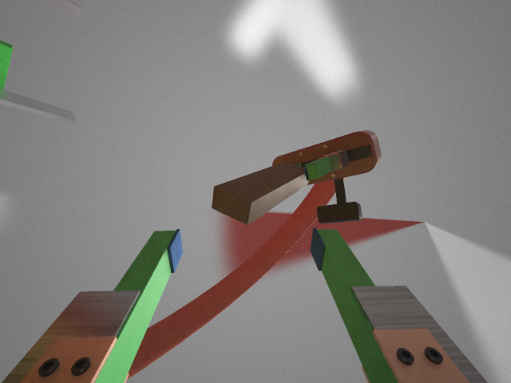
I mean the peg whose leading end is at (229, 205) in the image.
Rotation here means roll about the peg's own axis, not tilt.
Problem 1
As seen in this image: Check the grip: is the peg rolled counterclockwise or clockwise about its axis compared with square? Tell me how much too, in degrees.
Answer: 31 deg clockwise
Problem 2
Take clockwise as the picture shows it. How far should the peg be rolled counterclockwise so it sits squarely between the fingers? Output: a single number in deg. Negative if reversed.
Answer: 31
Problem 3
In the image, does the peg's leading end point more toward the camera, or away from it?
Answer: Toward
